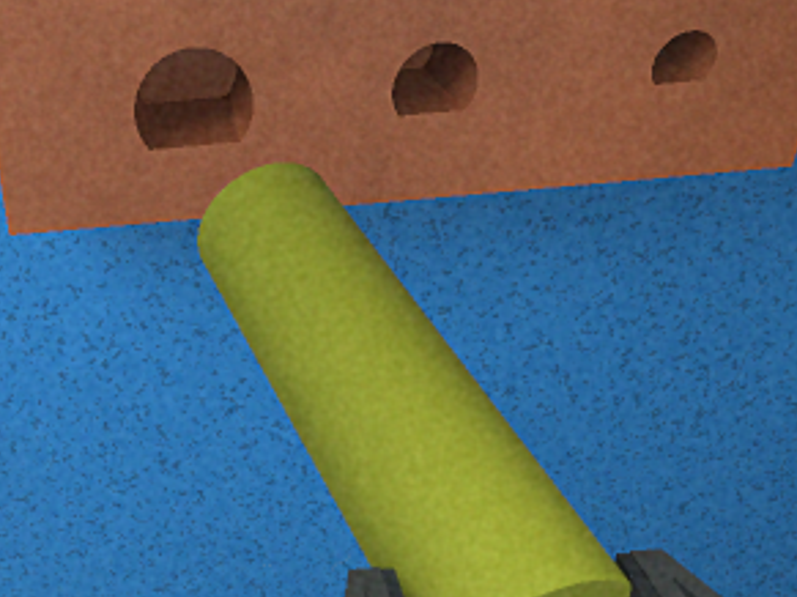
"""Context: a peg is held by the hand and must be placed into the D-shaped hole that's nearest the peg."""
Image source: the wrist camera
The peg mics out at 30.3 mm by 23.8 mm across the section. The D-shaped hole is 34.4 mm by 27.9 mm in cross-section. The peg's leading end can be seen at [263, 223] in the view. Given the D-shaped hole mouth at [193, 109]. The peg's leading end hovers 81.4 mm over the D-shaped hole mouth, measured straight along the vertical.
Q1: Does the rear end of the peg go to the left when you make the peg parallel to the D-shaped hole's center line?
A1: yes
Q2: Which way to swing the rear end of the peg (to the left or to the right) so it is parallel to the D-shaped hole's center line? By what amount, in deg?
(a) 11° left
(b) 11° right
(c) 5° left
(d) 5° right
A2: a
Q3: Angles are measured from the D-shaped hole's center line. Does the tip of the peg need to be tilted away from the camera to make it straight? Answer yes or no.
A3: yes
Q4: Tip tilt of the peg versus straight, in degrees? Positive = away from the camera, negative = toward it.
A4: -17°
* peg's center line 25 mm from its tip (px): [310, 296]
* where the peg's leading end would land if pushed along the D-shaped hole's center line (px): [226, 106]
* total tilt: 20°
